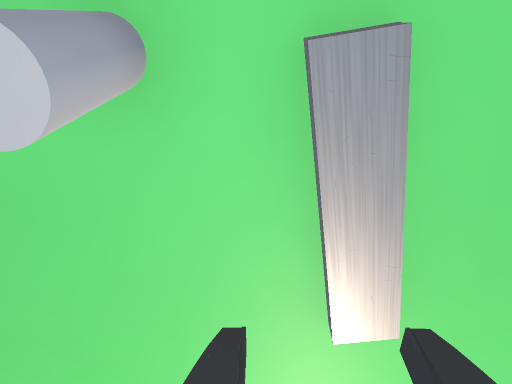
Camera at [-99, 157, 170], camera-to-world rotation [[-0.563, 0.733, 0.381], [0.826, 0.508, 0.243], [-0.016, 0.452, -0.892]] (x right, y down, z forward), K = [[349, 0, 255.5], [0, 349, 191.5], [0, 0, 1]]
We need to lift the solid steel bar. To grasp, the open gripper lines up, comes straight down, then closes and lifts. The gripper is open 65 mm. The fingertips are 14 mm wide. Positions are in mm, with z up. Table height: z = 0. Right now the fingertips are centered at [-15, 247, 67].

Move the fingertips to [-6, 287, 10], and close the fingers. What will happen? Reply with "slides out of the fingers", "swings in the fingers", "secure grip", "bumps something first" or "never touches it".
swings in the fingers

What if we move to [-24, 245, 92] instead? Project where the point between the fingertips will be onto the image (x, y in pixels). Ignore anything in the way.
[346, 380]

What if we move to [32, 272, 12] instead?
[293, 325]

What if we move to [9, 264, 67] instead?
[318, 382]

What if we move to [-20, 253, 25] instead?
[326, 270]

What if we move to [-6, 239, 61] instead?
[294, 331]
